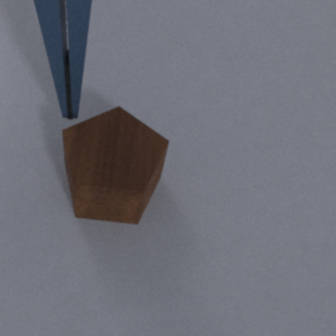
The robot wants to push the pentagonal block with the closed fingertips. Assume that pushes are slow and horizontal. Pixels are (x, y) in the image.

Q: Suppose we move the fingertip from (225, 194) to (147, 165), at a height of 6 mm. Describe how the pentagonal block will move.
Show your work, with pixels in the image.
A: In the image, it goes mostly left.
The center of mass is at (112, 168). Projected to the push's height, it's at (111, 177).
The push's line passes above the center of mass.
Pushing left, above the center of mass, turns it counterclockwise.
Answer: It slides, and turns counterclockwise by about 20° (seen from above).
